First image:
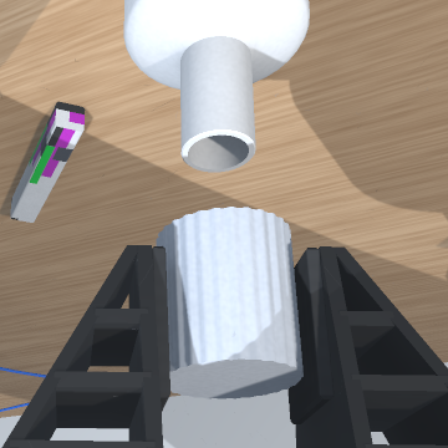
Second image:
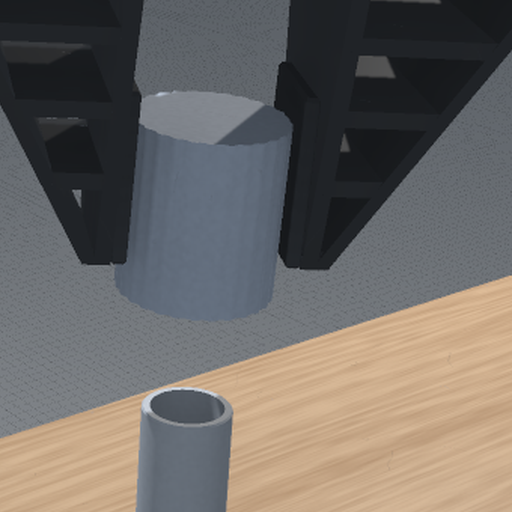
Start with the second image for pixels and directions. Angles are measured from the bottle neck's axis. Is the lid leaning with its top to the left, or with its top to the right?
Top to the right
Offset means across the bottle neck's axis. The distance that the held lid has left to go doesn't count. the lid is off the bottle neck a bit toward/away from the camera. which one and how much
away, 1.0 mm
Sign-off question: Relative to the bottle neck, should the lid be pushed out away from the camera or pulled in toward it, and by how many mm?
In toward the camera, 1.0 mm
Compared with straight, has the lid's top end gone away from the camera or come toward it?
Toward
